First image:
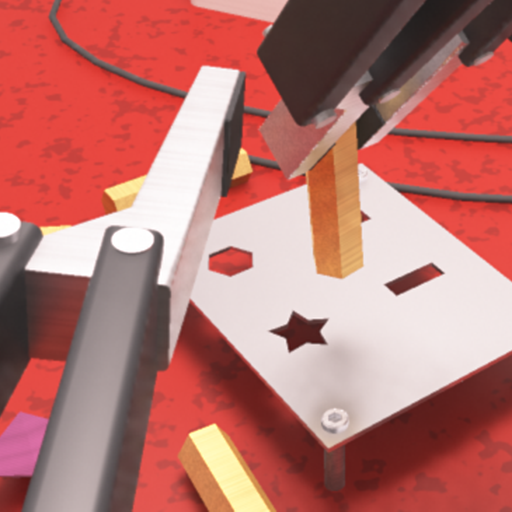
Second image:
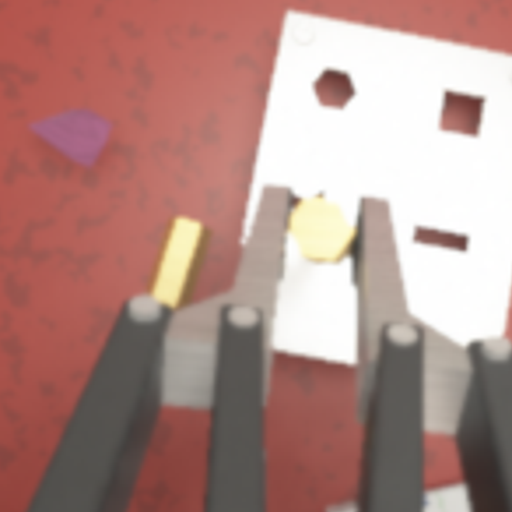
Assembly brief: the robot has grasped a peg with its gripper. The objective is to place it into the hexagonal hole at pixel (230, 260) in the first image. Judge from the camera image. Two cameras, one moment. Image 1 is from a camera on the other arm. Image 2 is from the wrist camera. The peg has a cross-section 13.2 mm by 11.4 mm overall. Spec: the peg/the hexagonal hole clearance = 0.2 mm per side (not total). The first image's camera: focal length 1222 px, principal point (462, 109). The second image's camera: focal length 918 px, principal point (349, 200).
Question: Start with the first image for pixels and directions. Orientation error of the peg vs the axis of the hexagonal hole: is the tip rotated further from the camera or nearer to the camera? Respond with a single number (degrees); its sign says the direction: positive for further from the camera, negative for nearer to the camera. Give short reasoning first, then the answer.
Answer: If it were straight, the peg would be seen about 52° from end-on
It's seen about 47° from end-on
Its upper end leans 52 - 47 = 5° nearer to the camera, so its tip points further from the camera
So: 5
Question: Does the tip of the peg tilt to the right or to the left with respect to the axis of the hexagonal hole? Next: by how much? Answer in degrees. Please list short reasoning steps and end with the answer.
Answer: Tip at (338, 260)
30 mm back along its center line: (331, 164)
If it were straight, that would be at (338, 158)
The difference has a component of 7.8 px to the left
At about 4.38 px/mm, that's 7.8 / 4.38 = 1.8 mm
Its upper end leans asin(1.8 / 30) = 3° that way, so its tip points to the right
So: Right, 3°
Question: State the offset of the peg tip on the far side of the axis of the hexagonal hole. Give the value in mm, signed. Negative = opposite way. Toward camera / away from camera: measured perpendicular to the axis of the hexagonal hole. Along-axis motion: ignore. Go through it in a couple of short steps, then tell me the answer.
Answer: The first image: tip at (338, 260), hexagonal hole at (230, 260)
The second image: tip at (330, 241), hexagonal hole at (334, 88)
Let g be the gap along the axis, d the offset away from the first image's camera, and s the offset to the right in the first image
s ≈ 27.4 mm
In the first image it looks -2.1 mm out along the axis: 0.79 g + 0.62 d - 0.03 s = -2.1
In the second image it looks -36.0 mm out along the axis: 0.25 g + 0.86 d - 0.45 s = -36.0
Solving: g = 25.9 mm, d = -35.0 mm
So: -35.0
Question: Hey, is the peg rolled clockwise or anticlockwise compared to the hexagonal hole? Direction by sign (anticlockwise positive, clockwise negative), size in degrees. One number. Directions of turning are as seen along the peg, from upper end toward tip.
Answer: 4
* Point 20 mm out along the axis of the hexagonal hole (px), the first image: (227, 201)
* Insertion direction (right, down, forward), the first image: [-0.05, 0.85, 0.52]
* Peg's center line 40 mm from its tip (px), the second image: (321, 230)
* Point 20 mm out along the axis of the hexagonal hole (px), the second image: (338, 69)
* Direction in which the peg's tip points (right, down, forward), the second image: [0.02, 0.10, 0.99]
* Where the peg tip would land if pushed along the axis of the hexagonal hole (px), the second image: (324, 249)
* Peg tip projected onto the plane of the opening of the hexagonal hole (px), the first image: (338, 341)
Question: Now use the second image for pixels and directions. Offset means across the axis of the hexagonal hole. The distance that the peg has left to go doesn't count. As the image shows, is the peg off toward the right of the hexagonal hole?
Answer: No
